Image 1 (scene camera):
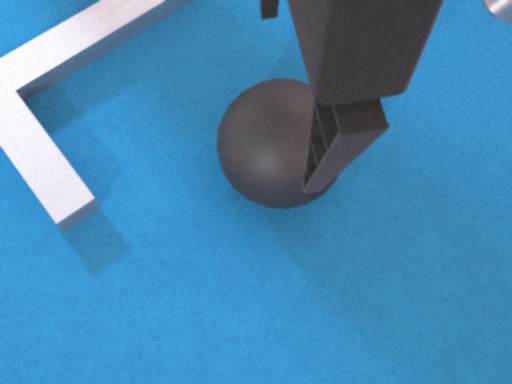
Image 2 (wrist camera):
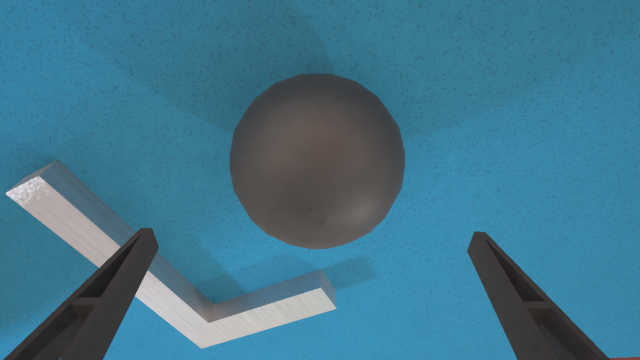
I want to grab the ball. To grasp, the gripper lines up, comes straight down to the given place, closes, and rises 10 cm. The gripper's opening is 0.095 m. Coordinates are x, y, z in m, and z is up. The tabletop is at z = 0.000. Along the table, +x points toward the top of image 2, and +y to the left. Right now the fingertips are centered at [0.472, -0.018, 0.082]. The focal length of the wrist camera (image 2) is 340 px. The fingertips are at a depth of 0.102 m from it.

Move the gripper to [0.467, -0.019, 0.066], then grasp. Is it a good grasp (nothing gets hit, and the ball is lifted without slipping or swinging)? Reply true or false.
false

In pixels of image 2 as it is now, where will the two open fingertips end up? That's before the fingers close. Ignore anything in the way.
[181, 216] and [452, 219]

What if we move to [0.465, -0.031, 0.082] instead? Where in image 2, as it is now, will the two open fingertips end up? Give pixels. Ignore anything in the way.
[202, 256] and [503, 259]

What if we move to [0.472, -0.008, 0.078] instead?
[129, 228] and [434, 231]

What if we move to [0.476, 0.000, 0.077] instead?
[99, 218] and [407, 221]

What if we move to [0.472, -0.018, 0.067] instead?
[173, 206] and [454, 209]

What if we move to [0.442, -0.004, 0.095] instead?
[122, 335] and [416, 337]

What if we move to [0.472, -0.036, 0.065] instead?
[229, 202] and [505, 206]

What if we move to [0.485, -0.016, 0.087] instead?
[126, 217] and [479, 221]
